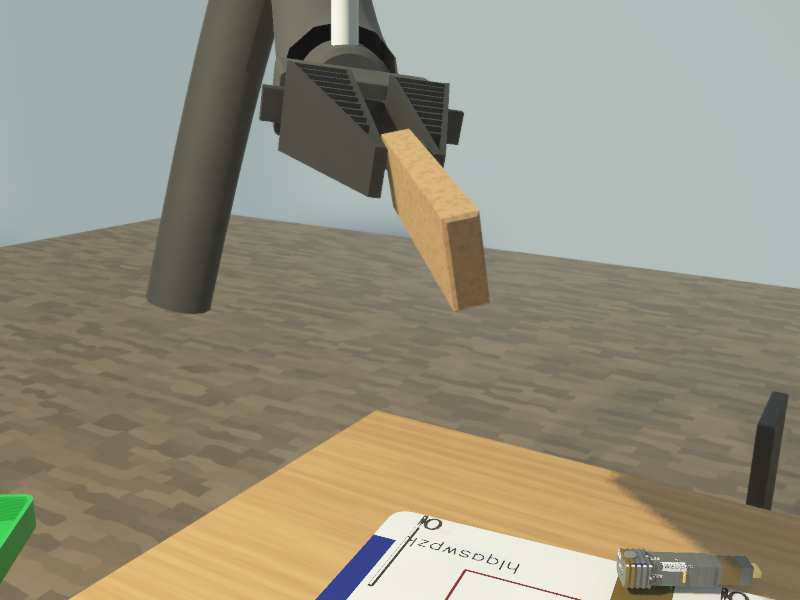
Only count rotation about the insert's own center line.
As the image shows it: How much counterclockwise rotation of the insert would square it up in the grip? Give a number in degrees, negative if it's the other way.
-19
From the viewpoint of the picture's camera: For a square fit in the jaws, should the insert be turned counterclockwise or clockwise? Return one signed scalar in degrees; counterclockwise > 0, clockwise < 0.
-19
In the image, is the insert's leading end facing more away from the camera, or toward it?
toward
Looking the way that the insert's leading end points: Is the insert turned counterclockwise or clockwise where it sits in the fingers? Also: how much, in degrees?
clockwise, 19 degrees
